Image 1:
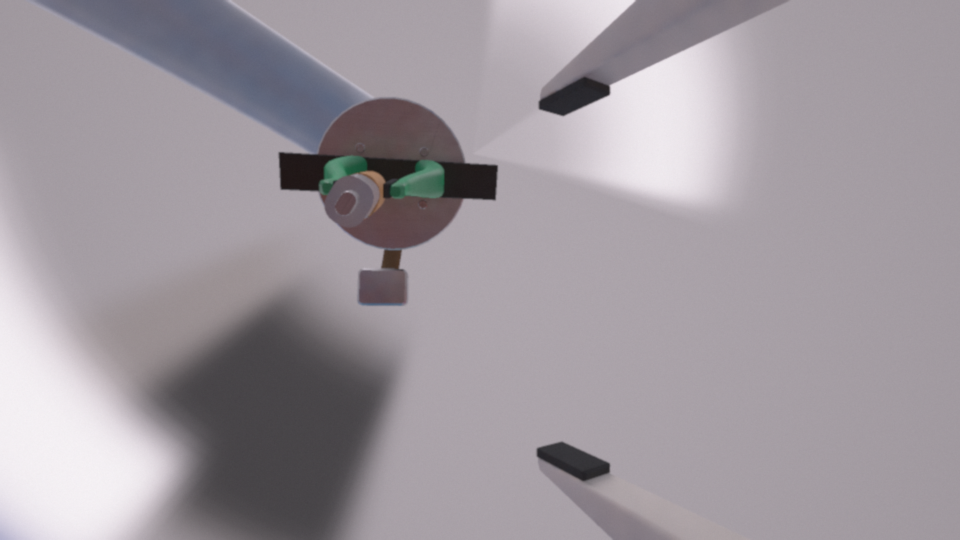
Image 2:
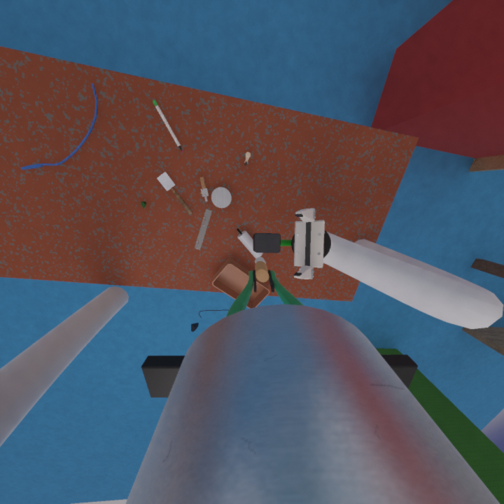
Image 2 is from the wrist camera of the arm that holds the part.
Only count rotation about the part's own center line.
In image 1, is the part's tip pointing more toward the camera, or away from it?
Toward
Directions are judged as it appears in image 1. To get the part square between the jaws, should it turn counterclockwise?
Yes
